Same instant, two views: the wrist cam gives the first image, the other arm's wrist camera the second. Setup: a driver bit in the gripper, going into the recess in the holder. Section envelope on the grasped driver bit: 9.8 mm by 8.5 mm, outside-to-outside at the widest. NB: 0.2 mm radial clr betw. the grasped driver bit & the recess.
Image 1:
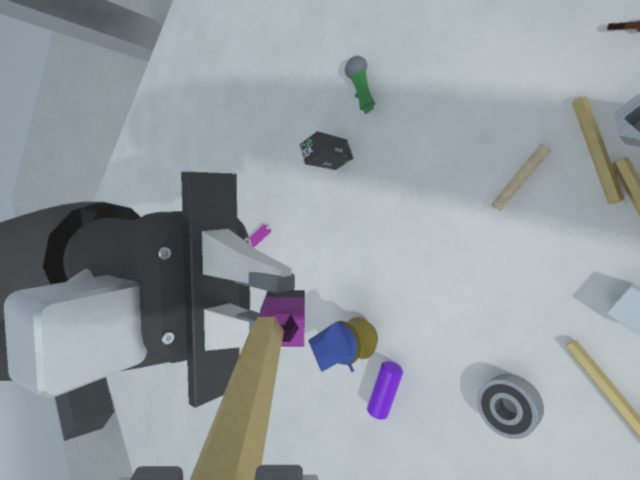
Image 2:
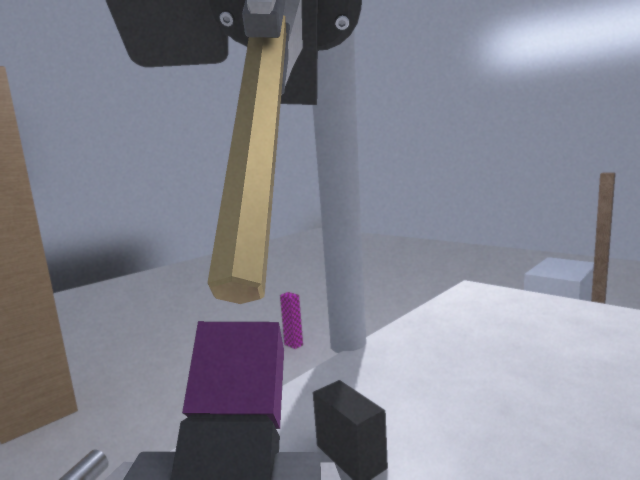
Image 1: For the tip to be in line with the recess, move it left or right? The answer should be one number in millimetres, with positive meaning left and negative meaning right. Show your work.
Tip at x=266, y=330, recess at x=282, y=328
Gap along the axis ≈ 5.7 mm
Pushed straight in, it lands at x=268, y=323
Its miss has a component of 14.5 px left
Scale that way ≈ 3.3 px/mm
Offset = 14.5 / 3.3 = 4.4 mm
=> -4.4

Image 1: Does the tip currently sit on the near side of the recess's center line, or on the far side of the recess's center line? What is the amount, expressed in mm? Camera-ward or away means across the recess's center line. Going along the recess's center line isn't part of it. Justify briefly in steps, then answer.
Image 1: tip at x=266, y=330, recess at x=282, y=328
Image 2: tip at x=236, y=293, recess at x=244, y=336
Let g be the gap along the axis, d the offset away from image 1's camera, and s the offset to the right in image 1
s ≈ -4.4 mm
In image 1 it looks 1.3 mm out along the axis: 0.33 g + 0.94 d + 0.05 s = 1.3
In image 2 it looks 6.7 mm out along the axis: 0.94 g + 0.13 d - 0.3 s = 6.7
Solving: g = 5.8 mm, d = -0.4 mm
=> Near side, 0.4 mm
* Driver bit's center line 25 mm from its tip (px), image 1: x=256, y=367
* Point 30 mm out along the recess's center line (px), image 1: x=274, y=371
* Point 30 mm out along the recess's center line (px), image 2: x=259, y=193
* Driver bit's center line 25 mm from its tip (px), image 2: x=250, y=176
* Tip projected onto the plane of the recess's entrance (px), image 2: x=232, y=327
